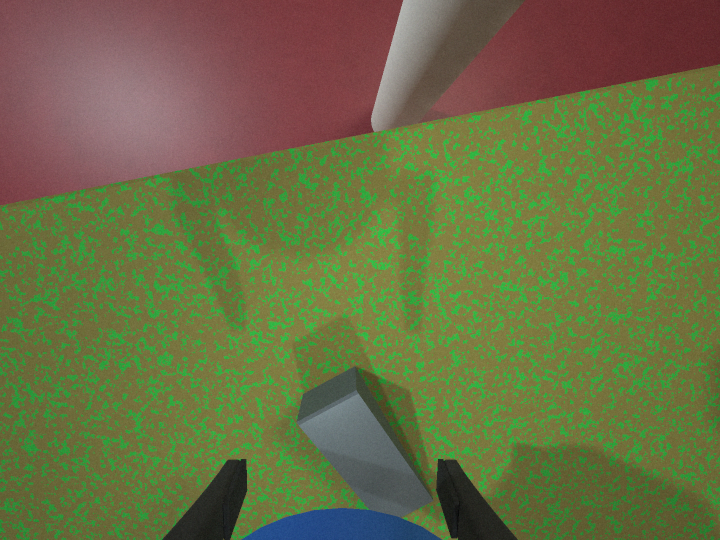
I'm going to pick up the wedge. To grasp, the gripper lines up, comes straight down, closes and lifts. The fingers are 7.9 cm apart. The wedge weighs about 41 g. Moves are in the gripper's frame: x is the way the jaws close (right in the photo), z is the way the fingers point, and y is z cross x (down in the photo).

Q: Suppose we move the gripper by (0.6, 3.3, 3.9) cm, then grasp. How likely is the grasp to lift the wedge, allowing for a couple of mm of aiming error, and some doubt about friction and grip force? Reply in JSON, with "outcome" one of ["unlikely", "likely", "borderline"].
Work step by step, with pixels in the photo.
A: Open fingertips: (279, 481) and (428, 481)
Their height above the table: 1.1 cm
Way in: clear.
The fingers overlap it by 0.5 cm from their tips.
They meet a corner or a slope.
That's too steep for friction to hold.
Answer: {"outcome": "unlikely"}
